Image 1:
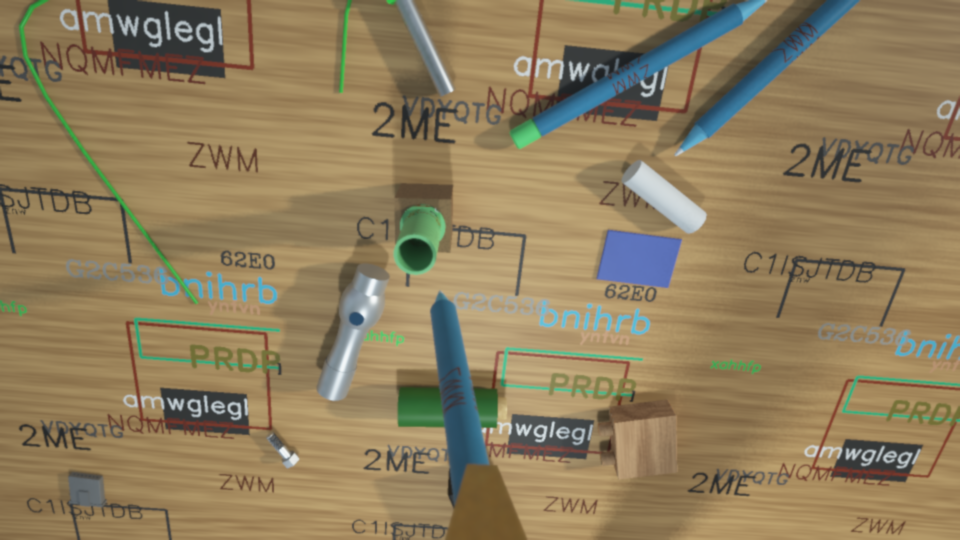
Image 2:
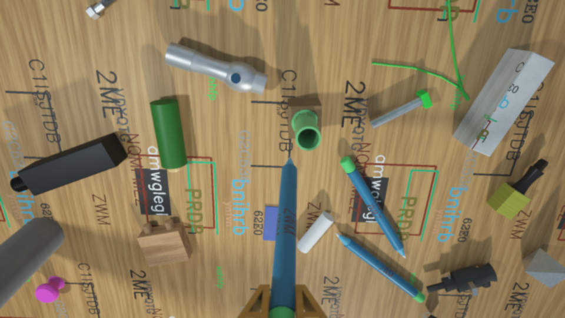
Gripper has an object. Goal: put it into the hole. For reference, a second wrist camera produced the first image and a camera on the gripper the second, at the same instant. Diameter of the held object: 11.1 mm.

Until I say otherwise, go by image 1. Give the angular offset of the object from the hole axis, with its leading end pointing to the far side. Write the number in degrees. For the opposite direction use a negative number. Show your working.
Leading end at [439, 291]
50 mm back along its center line: [450, 353]
If it were straight, that would be at [432, 347]
The difference has a component of 2.9 px to the far side
At about 2.38 px/mm, that's 2.9 / 2.38 = 1.2 mm
Its back end leans asin(1.2 / 50) = 1° that way, so its leading end points to the near side
So: -1
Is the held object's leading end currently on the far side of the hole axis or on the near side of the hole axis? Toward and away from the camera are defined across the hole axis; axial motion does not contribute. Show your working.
Image 1: leading end at [439, 291], hole at [415, 255]
Image 2: leading end at [290, 157], hole at [308, 138]
Let g be the gap along the axis, d the offset away from image 1's camera, and s the offset to the right in image 1
s ≈ 14.0 mm
In image 1 it looks 12.7 mm out along the axis: 0.37 g + 0.93 d - 0.07 s = 12.7
In image 2 it looks 10.6 mm out along the axis: 0.34 g - 0.35 d + 0.87 s = 10.6
Solving: g = 7.4 mm, d = 11.7 mm
So: Far side
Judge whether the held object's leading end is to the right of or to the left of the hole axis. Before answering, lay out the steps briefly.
Leading end at [439, 291], hole at [415, 255]
Gap along the axis ≈ 7.4 mm
Pushed straight in, it lands at [440, 284]
Its miss has a component of 31.0 px right
Scale that way ≈ 2.21 px/mm
Offset = 31.0 / 2.21 = 14.0 mm
So: Right
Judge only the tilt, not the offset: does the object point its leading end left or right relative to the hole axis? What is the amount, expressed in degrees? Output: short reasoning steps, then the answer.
Leading end at [439, 291]
50 mm back along its center line: [450, 353]
If it were straight, that would be at [432, 347]
The difference has a component of 18.9 px right
At about 2.72 px/mm, that's 18.9 / 2.72 = 6.9 mm
Its back end leans asin(6.9 / 50) = 8° that way, so its leading end points left
So: Left, 8 deg
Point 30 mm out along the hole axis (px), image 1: [407, 281]
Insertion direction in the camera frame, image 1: [-0.01, -0.38, 0.92]
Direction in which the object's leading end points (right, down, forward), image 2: [0.05, -0.51, 0.86]
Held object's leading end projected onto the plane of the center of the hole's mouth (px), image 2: [289, 153]
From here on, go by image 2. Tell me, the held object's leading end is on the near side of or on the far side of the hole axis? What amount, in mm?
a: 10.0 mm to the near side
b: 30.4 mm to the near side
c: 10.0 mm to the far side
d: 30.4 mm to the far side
c
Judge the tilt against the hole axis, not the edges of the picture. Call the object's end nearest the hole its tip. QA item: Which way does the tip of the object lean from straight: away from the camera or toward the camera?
The tip leans 7° toward the camera.
